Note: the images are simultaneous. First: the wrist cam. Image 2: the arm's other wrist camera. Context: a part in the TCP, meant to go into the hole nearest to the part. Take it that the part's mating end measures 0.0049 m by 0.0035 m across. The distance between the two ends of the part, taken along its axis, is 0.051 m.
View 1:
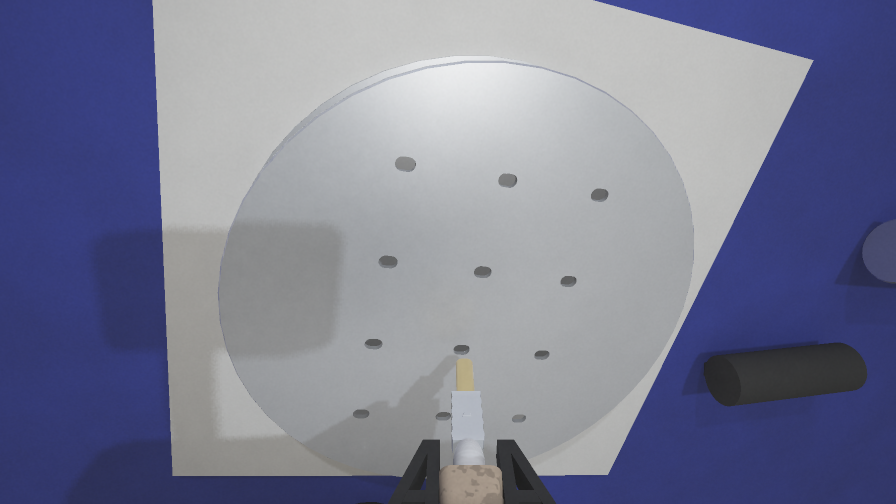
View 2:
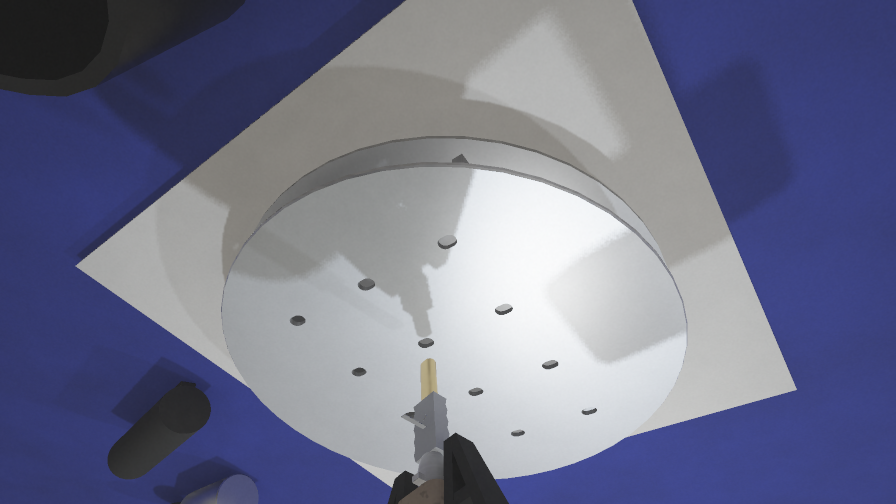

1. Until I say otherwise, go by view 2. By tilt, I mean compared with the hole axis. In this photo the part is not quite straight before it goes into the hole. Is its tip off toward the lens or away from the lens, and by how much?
Away from the lens, 7°
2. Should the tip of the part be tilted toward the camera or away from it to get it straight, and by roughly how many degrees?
Toward the camera, 7°
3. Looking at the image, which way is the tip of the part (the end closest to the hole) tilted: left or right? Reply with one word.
left
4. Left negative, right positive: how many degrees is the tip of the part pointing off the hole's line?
-7°
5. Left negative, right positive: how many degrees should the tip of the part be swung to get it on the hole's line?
7°
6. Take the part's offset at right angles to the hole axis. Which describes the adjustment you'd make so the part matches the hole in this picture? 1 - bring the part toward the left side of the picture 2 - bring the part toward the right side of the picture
1
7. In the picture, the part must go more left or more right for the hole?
More left
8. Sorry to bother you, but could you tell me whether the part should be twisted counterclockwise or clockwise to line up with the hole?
Clockwise
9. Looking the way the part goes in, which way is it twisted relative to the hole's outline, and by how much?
Counterclockwise, 12°
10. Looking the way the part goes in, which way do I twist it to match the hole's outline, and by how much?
Clockwise, 12°
